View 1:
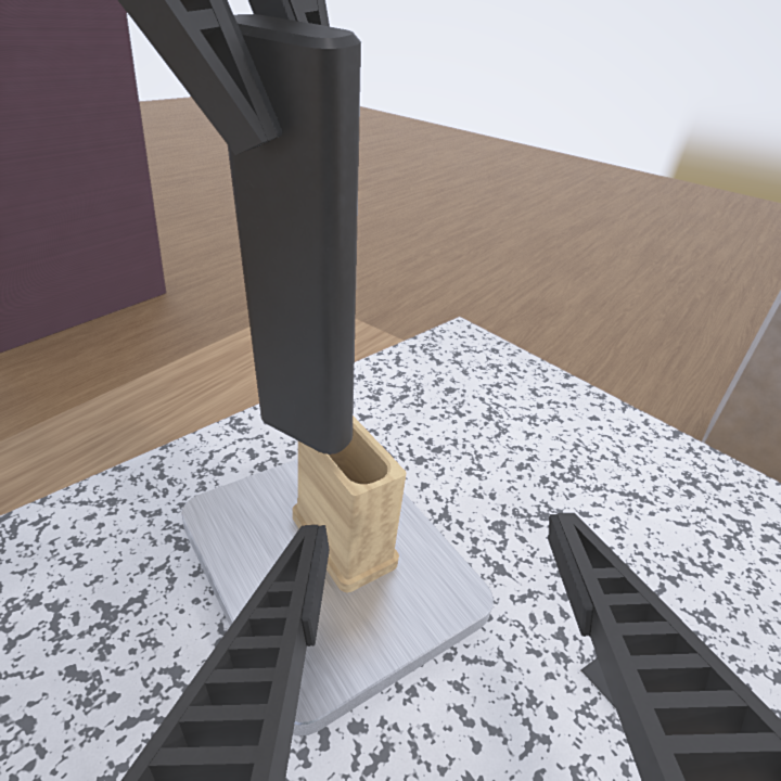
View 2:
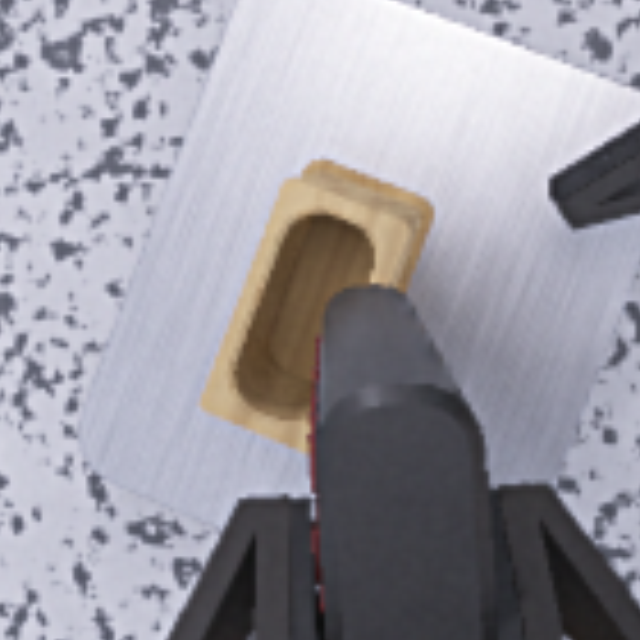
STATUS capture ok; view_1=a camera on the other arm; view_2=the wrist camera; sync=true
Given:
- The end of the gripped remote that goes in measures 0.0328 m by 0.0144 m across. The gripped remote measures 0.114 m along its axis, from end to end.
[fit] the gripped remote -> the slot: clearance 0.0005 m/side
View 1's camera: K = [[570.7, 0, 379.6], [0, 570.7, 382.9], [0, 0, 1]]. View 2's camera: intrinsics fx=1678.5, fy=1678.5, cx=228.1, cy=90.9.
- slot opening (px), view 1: [350, 448]
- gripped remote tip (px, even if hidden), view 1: [306, 428]
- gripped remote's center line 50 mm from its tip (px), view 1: [299, 298]
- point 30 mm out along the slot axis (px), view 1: [355, 378]
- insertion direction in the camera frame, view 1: [-0.09, 0.82, 0.57]
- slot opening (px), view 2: [303, 317]
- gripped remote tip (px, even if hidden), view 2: [374, 393]
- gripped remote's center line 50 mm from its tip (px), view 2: [384, 450]
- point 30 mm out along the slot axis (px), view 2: [278, 342]
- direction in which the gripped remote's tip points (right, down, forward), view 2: [0.06, 0.04, 1.00]
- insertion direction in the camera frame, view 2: [0.16, 0.02, 0.99]
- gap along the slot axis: 11.5 mm
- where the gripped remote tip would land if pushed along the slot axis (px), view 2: [379, 381]
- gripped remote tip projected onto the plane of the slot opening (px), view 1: [305, 454]
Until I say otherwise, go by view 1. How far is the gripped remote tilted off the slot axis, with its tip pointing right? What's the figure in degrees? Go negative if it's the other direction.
2
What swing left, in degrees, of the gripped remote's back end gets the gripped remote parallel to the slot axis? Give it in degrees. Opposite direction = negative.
-2
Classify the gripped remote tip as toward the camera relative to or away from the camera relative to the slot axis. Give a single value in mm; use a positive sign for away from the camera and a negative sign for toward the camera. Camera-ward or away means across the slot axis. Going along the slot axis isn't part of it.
-3.5
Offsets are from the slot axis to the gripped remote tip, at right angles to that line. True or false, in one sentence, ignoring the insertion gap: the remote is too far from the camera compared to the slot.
False, it is not too far from the camera.
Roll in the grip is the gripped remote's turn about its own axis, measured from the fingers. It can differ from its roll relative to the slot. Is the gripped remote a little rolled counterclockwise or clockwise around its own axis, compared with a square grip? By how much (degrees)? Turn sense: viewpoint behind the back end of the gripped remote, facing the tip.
0 degrees
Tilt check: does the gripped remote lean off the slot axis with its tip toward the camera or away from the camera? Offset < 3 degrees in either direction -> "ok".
away
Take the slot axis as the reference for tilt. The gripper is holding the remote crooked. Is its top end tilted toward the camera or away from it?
toward
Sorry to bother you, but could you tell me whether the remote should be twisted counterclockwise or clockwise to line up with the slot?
Clockwise
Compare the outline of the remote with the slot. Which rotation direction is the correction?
Clockwise
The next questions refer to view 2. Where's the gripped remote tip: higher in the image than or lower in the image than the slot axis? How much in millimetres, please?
lower, 9.8 mm
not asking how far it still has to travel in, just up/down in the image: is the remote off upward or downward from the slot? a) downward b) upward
a
